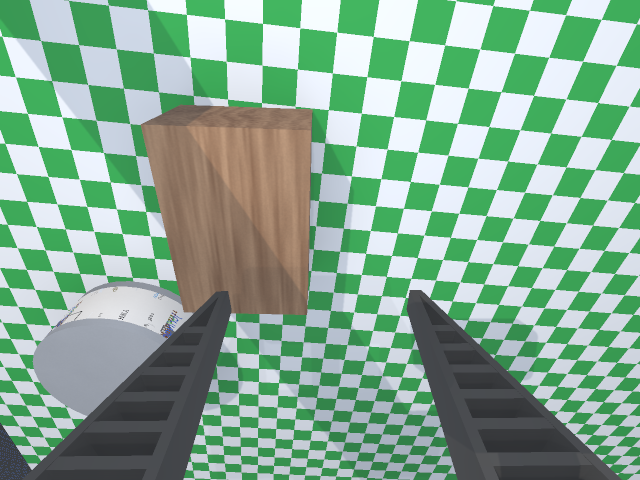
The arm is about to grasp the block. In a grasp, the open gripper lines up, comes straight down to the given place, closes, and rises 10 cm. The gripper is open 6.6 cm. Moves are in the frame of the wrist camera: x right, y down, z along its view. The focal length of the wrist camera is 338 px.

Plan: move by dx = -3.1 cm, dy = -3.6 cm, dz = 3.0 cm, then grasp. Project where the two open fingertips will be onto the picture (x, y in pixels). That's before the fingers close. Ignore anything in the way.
(179, 210) and (322, 209)

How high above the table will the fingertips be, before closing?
1.5 cm

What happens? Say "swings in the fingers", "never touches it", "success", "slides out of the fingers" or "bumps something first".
success
